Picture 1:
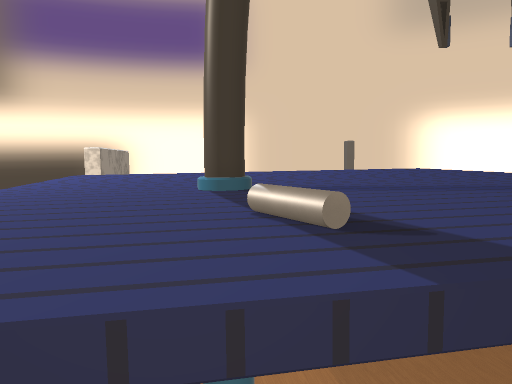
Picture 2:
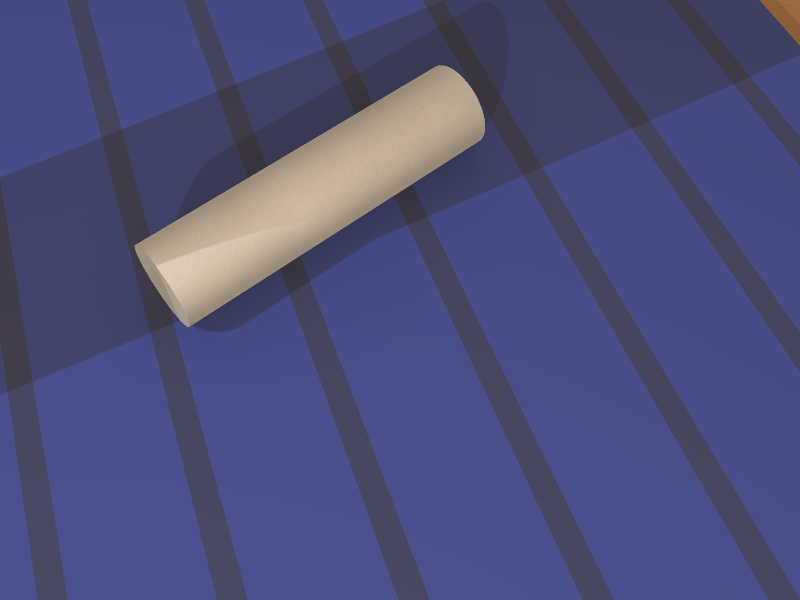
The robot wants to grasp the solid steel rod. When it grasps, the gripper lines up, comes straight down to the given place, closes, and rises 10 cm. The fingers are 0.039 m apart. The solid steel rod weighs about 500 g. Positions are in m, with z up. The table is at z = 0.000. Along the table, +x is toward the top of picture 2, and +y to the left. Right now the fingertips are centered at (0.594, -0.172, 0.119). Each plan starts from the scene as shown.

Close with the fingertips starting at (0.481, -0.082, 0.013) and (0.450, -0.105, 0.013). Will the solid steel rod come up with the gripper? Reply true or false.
true

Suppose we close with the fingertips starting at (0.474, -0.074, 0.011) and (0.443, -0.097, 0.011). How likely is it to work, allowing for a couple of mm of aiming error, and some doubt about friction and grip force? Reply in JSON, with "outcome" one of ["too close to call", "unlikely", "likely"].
{"outcome": "likely"}

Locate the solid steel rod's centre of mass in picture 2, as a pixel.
(318, 189)

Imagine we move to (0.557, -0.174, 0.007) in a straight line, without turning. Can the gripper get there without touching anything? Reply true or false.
true
